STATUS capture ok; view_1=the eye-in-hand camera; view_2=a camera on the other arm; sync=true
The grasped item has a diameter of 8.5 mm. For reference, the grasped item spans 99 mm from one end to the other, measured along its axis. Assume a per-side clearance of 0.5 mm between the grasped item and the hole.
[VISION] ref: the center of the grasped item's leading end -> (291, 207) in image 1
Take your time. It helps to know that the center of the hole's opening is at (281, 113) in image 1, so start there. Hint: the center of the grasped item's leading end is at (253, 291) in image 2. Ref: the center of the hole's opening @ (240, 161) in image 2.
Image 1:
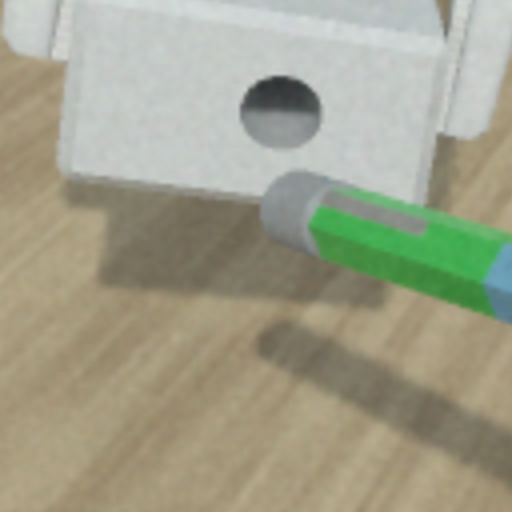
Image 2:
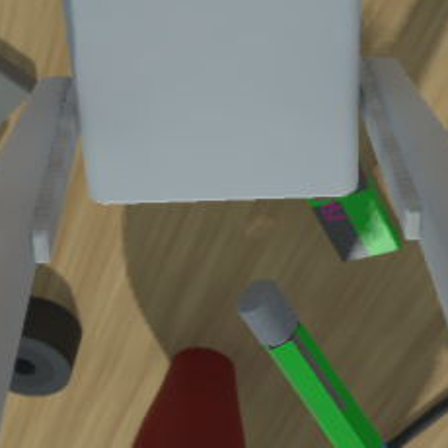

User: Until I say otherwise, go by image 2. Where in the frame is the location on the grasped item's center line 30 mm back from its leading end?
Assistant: (338, 414)

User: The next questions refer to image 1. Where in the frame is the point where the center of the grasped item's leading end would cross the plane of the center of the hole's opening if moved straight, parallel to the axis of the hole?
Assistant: (290, 120)

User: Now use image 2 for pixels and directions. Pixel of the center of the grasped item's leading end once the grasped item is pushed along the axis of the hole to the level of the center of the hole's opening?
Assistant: (246, 158)

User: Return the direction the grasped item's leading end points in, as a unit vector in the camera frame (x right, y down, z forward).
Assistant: [-0.54, -0.83, -0.16]

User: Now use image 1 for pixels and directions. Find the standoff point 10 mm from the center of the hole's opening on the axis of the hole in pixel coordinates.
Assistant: (281, 140)

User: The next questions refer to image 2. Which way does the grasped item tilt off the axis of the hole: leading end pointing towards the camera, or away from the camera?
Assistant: away

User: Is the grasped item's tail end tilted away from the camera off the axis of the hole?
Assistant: no

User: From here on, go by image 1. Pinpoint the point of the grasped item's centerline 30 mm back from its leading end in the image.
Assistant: (460, 261)

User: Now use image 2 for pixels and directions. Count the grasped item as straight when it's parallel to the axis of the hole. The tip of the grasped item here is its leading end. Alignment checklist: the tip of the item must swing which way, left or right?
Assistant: right

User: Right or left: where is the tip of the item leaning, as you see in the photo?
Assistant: left

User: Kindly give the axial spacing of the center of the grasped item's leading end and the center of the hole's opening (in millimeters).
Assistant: 30 mm

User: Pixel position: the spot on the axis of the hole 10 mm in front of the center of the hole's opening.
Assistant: (242, 208)
